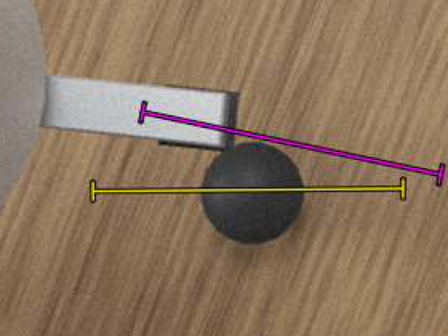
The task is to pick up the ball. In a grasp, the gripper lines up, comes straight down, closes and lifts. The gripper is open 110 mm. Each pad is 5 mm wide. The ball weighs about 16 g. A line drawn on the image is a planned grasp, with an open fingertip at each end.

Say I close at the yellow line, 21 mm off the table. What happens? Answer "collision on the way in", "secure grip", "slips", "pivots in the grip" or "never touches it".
secure grip
